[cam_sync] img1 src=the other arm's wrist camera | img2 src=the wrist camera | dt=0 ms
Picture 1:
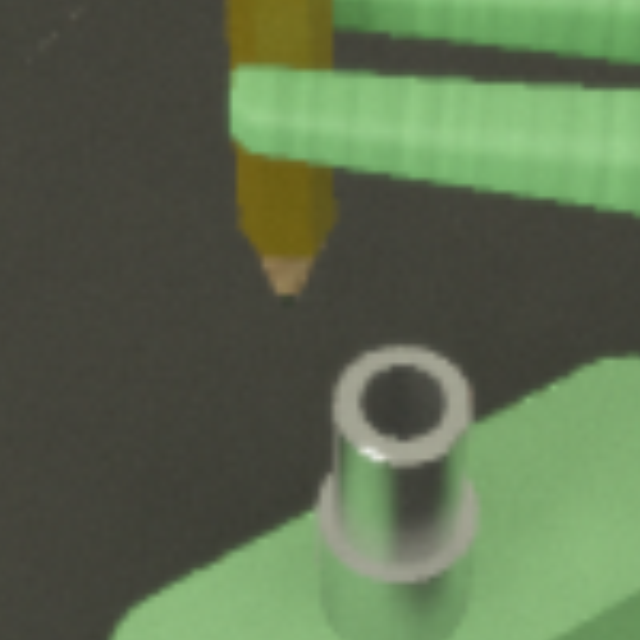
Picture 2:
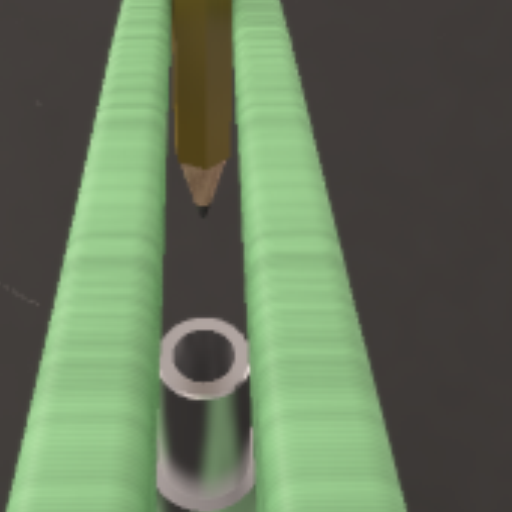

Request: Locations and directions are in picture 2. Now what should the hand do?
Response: Shift the held pencil 12.5 mm towards the camera. Then guide it straight in.
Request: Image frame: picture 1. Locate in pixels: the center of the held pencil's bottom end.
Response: (289, 303)
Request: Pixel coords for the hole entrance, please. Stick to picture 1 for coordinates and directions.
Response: (403, 402)
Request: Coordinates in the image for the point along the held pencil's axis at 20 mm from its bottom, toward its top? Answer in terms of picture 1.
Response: (286, 187)
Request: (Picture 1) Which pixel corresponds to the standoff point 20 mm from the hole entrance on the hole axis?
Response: (408, 301)
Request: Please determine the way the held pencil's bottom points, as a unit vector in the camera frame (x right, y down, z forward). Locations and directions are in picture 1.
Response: [-0.05, 0.44, 0.90]
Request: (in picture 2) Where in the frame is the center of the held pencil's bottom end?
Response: (203, 215)
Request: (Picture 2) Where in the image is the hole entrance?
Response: (203, 355)
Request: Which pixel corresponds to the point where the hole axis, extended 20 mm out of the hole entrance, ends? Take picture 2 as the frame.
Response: (202, 263)
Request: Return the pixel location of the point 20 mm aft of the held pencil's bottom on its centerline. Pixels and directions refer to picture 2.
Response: (202, 117)
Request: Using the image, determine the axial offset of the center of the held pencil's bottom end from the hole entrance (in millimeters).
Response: 17.5
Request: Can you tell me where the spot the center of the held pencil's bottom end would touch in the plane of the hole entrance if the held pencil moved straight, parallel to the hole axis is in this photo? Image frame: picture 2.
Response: (203, 292)
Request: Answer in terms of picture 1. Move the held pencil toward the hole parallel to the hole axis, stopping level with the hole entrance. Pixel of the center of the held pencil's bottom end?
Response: (292, 391)
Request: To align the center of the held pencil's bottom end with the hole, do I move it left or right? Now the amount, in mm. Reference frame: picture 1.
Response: 12.4 mm right
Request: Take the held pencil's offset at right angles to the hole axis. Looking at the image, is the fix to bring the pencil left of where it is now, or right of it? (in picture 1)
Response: The fix is to bring it right.
